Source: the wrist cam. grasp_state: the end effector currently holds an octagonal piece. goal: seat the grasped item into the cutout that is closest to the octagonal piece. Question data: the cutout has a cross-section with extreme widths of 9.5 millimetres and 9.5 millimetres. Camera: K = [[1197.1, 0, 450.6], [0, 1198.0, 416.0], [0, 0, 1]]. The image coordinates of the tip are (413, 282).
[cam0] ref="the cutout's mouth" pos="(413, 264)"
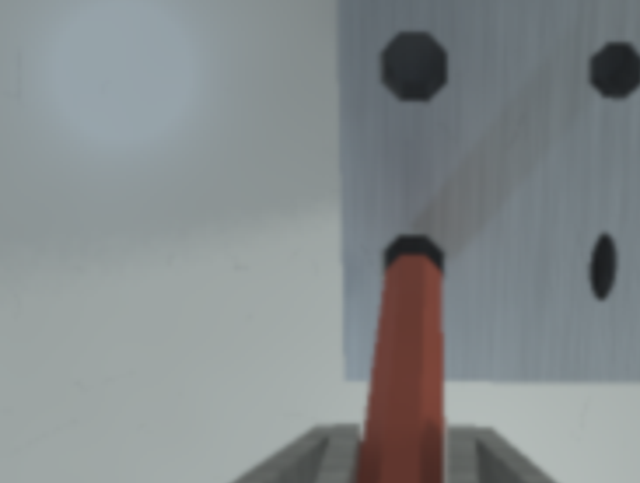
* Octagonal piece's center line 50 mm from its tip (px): (405, 415)
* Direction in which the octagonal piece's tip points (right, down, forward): [-0.01, -0.39, 0.92]
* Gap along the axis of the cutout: 8.7 mm
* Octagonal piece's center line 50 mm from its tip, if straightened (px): (405, 416)
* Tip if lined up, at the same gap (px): (412, 281)
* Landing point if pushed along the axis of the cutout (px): (414, 266)
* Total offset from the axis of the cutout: 0.3 mm
